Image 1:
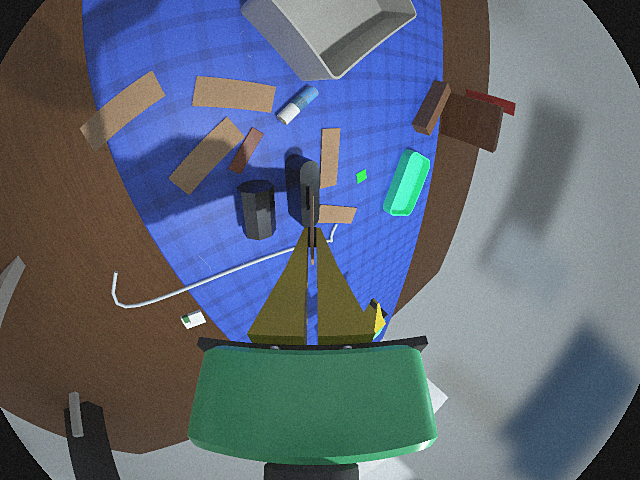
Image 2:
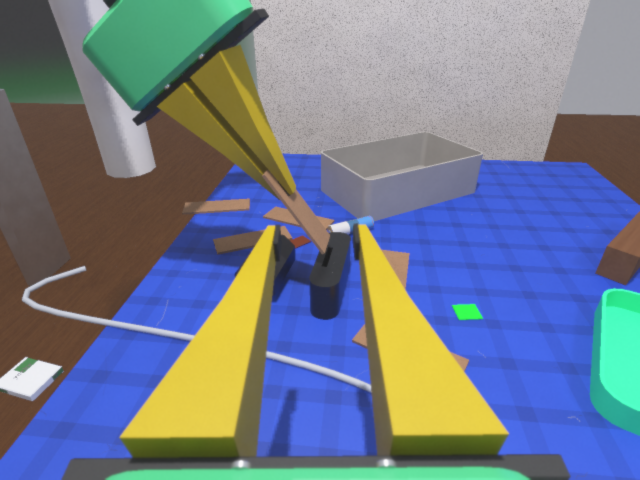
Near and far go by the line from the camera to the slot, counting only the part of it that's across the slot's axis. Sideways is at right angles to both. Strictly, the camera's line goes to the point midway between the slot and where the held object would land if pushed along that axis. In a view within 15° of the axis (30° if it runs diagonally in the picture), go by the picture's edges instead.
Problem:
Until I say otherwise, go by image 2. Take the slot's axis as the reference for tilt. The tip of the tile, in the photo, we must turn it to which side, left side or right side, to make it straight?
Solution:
left

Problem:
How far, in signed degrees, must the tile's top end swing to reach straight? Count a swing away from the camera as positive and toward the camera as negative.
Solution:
-6°
